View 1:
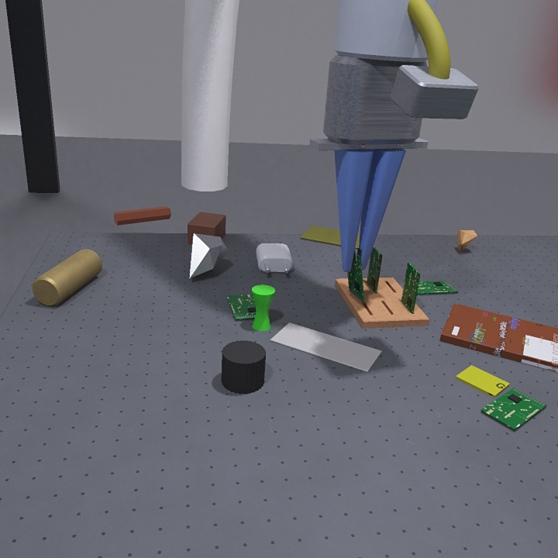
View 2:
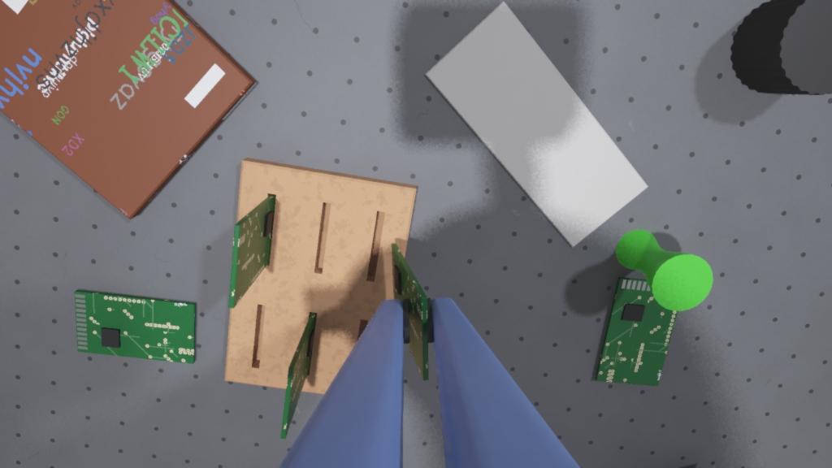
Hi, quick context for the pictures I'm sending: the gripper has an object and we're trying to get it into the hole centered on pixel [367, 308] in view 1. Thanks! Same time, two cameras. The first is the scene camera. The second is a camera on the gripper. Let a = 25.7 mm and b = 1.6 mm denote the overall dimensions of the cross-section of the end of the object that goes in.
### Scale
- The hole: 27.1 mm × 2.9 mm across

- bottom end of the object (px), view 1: [356, 296]
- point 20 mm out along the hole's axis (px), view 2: [372, 265]
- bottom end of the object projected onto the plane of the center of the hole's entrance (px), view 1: [355, 304]
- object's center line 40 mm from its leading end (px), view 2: [421, 331]
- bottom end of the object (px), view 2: [394, 277]
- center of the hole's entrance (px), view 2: [375, 247]
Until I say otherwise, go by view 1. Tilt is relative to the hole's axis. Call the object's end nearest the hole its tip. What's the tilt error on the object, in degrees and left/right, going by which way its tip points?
11° right
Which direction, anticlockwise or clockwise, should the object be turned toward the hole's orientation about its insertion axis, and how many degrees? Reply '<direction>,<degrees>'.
clockwise,11
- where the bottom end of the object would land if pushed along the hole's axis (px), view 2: [395, 269]
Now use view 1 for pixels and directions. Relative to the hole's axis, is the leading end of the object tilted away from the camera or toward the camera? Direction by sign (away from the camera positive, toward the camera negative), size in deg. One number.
+5
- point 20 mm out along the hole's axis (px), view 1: [369, 288]
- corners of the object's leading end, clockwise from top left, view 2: [391, 243], [395, 243], [398, 310], [394, 310]
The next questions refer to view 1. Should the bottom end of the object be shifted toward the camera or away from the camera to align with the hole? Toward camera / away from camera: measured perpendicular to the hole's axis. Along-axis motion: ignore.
toward
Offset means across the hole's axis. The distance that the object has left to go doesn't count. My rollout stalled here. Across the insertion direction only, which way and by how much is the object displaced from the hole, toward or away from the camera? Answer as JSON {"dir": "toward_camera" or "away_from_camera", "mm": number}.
{"dir": "away_from_camera", "mm": 3.7}
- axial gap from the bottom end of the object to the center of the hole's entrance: 8.4 mm
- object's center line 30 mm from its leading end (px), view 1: [354, 266]
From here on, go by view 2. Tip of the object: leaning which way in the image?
Left
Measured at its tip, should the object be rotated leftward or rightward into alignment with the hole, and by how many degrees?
Rightward, 12°
